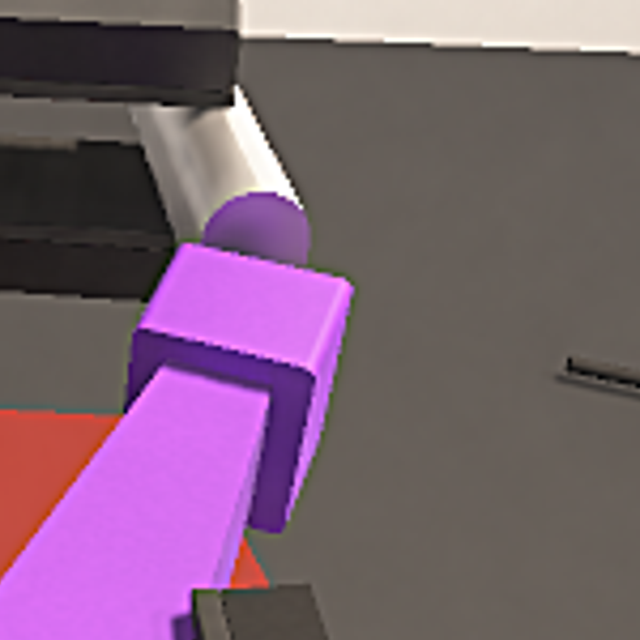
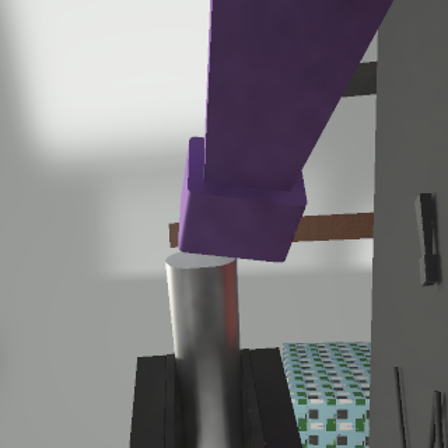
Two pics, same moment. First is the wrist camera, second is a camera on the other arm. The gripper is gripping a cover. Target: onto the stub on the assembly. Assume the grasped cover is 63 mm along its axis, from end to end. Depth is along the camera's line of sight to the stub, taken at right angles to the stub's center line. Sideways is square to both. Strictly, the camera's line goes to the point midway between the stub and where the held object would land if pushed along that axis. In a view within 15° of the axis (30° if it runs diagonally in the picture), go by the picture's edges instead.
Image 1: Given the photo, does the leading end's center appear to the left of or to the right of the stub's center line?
left
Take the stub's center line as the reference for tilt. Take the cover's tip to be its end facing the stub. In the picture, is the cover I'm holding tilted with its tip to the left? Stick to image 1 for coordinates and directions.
No
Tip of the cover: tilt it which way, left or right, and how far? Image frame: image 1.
27° to the left
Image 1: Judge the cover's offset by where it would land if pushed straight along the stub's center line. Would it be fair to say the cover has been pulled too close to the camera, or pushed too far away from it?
pushed
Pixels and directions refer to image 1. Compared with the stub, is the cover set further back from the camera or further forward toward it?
Further back
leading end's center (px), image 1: (251, 345)
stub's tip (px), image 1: (252, 261)
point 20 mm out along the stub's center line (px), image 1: (304, 378)
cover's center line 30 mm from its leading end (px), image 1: (135, 597)
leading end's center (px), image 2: (230, 229)
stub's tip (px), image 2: (201, 258)
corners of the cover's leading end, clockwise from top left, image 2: (180, 196), (278, 207), (285, 264), (177, 253)
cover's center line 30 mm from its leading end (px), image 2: (278, 41)
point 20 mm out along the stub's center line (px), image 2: (192, 134)
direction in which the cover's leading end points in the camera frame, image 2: [-0.11, 0.60, 0.79]
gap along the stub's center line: 5 mm
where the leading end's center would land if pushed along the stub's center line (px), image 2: (231, 256)
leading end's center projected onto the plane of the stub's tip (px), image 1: (240, 318)
